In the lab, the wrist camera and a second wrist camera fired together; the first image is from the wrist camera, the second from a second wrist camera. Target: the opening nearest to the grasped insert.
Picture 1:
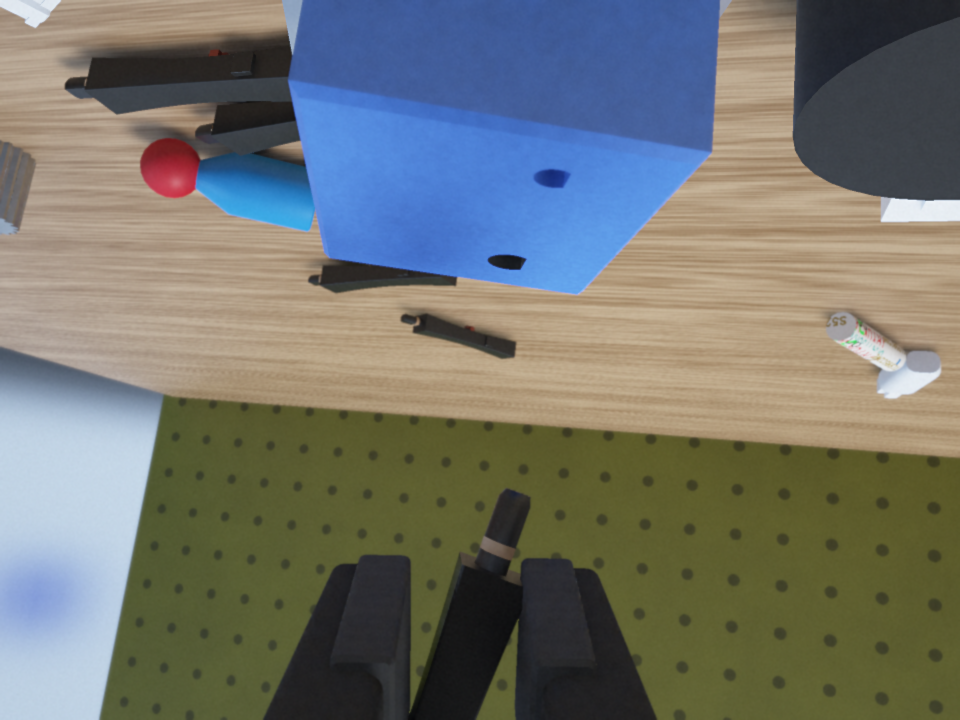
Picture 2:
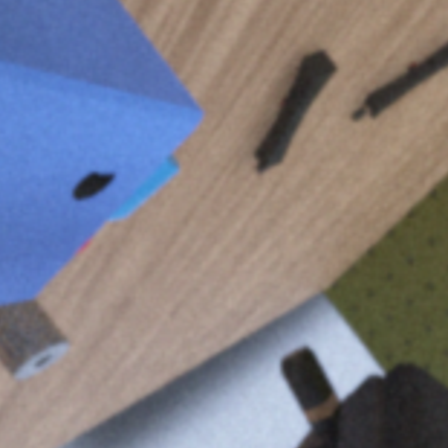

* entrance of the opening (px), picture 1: (509, 262)
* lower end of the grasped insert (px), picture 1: (520, 493)
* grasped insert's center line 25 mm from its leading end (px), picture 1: (449, 693)
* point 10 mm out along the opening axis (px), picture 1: (501, 340)
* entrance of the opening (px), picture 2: (94, 183)
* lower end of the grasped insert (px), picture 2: (294, 352)
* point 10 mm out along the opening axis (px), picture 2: (151, 256)
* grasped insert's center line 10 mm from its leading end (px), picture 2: (334, 427)
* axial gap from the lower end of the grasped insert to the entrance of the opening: 27.8 mm
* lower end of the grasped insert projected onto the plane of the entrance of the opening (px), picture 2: (142, 155)
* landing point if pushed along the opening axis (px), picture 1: (542, 277)
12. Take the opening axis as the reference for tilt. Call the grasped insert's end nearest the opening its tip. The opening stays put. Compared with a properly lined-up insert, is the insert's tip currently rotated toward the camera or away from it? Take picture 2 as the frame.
The tip is rotated 12° toward the camera.
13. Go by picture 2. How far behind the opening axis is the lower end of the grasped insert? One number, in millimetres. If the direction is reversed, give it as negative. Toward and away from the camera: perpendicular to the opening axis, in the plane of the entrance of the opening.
1.1
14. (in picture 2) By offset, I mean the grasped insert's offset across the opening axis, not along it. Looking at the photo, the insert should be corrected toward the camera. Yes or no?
Yes
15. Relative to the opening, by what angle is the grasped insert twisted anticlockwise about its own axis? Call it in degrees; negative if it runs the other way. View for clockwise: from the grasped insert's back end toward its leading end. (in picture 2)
3
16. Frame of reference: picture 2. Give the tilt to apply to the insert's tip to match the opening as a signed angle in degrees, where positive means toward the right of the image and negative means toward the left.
-9°
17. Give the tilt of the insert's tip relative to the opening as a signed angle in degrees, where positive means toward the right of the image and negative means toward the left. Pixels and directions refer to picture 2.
+9°
